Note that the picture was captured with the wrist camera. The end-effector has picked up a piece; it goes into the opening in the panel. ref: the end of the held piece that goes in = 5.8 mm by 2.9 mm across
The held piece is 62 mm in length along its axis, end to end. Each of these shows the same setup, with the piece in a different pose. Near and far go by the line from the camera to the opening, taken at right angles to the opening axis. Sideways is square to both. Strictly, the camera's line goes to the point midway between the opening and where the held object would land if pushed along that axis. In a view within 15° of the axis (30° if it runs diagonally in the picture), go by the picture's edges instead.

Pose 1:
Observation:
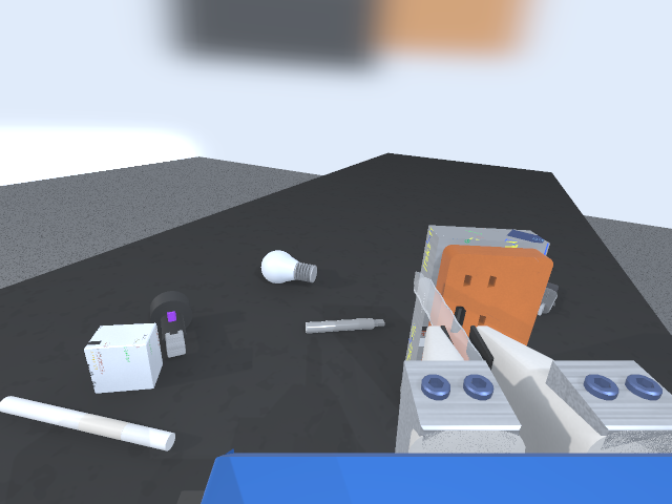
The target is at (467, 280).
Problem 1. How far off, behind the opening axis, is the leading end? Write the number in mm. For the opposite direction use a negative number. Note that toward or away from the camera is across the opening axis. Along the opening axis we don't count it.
-16.1
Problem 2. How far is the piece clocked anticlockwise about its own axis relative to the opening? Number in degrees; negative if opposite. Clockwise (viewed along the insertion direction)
-2
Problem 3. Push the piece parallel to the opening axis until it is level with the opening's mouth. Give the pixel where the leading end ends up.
(416, 274)
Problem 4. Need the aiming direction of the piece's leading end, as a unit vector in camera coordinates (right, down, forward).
[-0.05, -0.38, 0.92]

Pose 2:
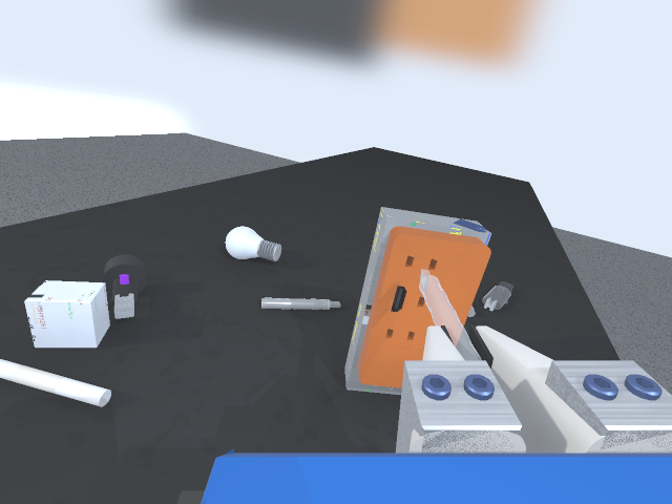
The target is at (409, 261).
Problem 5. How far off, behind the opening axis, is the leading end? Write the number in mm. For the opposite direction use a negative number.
+2.1
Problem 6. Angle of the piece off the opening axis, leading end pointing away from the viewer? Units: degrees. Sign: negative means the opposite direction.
+1
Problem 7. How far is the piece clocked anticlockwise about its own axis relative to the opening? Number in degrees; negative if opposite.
+9
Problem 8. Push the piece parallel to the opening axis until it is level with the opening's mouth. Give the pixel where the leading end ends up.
(417, 262)
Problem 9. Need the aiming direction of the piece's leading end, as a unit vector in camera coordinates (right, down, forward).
[0.00, -0.41, 0.91]

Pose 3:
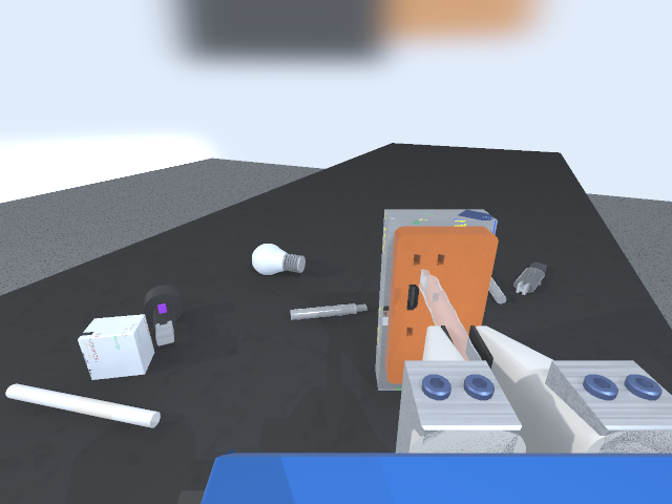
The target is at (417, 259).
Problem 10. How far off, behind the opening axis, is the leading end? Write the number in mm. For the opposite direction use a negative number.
0.0
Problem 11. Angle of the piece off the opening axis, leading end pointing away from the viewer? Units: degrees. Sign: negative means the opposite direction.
0
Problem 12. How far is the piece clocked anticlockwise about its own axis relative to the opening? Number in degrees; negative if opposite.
0
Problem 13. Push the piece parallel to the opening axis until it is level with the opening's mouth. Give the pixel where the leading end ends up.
(417, 259)
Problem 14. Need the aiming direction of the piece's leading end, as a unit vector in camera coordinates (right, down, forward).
[0.00, -0.41, 0.91]

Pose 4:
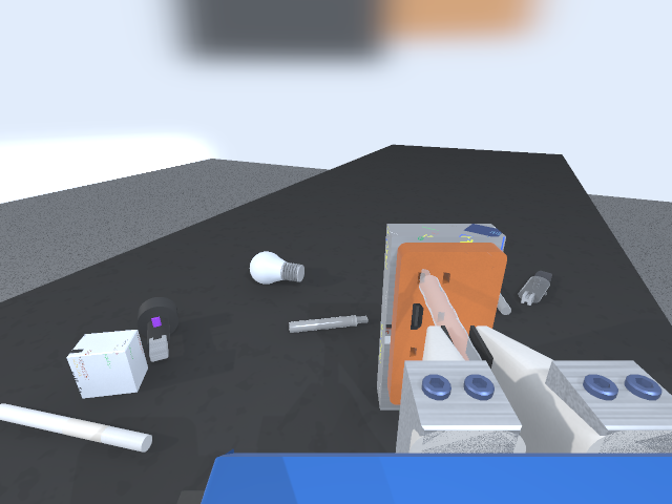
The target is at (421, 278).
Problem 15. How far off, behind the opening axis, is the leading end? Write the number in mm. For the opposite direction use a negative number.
-3.4
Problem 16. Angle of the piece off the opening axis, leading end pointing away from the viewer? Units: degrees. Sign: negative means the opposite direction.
0
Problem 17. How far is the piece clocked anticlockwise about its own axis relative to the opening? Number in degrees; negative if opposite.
-6
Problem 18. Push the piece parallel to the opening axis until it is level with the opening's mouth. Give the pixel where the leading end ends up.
(422, 270)
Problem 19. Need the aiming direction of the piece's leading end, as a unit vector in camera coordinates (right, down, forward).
[0.00, -0.41, 0.91]

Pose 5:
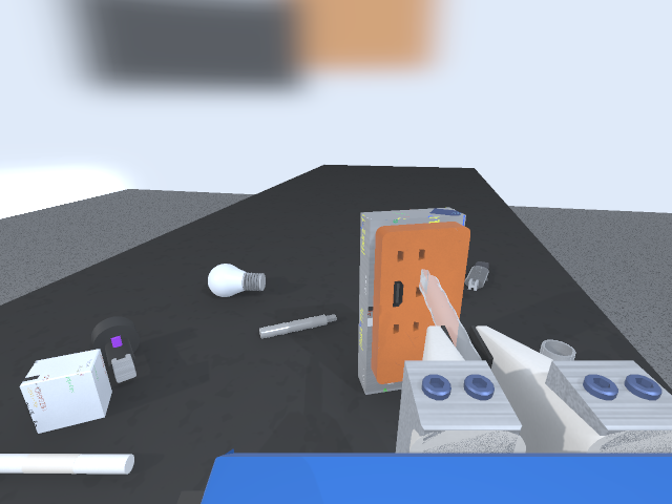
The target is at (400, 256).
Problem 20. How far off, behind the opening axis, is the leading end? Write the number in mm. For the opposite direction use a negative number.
+1.4
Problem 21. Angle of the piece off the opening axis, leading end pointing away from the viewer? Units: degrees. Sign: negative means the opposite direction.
+6
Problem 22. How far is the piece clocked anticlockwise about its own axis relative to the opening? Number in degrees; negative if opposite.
0
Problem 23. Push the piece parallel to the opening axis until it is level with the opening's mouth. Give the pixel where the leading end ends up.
(404, 255)
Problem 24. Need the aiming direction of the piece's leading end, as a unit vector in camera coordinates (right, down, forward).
[0.00, -0.41, 0.91]

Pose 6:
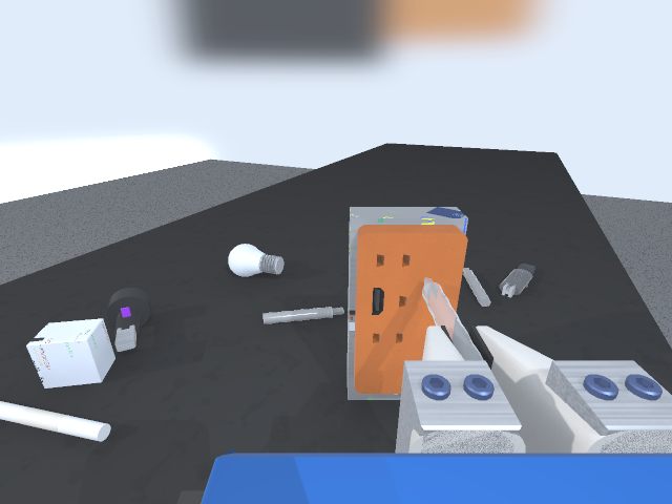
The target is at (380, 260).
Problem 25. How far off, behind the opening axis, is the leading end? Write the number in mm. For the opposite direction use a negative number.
+16.7
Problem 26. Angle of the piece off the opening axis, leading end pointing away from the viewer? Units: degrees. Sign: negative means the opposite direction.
+6
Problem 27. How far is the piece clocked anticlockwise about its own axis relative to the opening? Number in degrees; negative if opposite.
0
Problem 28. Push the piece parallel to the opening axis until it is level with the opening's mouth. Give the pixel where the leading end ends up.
(425, 279)
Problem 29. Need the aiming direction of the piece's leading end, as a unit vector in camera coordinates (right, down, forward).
[0.03, -0.32, 0.95]

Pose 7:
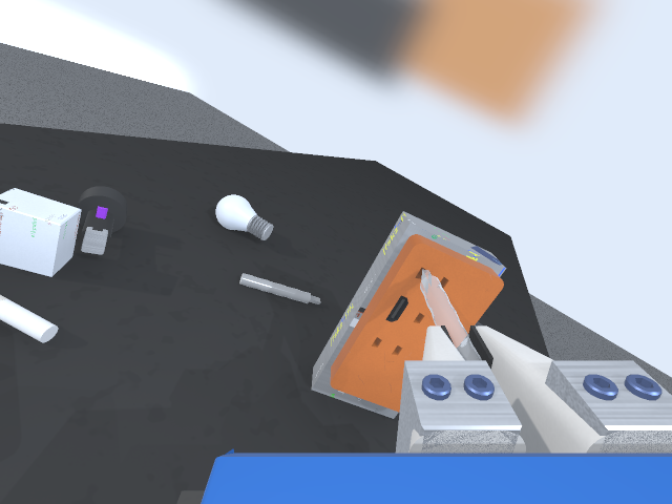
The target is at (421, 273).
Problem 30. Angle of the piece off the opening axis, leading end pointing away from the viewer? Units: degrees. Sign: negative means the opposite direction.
0
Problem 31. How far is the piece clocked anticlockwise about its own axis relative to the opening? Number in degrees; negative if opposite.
+25
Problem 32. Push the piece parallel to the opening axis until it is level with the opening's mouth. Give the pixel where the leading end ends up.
(424, 273)
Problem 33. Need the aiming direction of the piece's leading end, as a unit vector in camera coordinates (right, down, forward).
[0.01, -0.40, 0.91]

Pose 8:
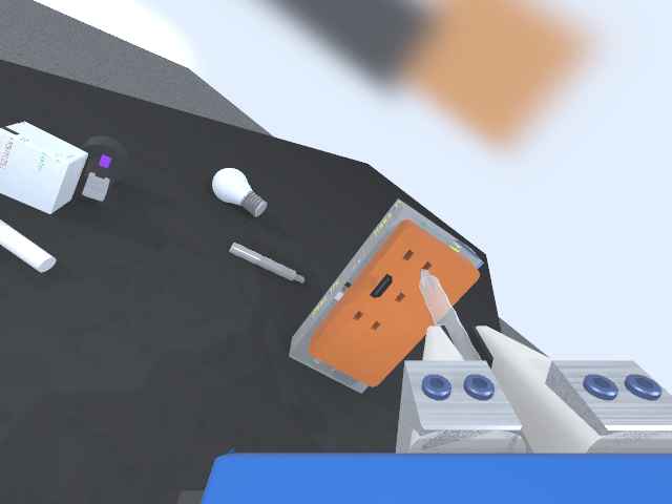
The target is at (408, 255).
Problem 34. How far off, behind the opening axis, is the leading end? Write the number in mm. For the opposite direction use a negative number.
+2.4
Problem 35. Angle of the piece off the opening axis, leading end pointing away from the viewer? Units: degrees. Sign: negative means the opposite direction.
0
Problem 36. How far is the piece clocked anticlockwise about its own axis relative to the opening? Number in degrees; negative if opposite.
+39
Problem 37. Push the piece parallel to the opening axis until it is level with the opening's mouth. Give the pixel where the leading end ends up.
(415, 257)
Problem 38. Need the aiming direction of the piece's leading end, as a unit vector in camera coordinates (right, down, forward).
[0.00, -0.41, 0.91]
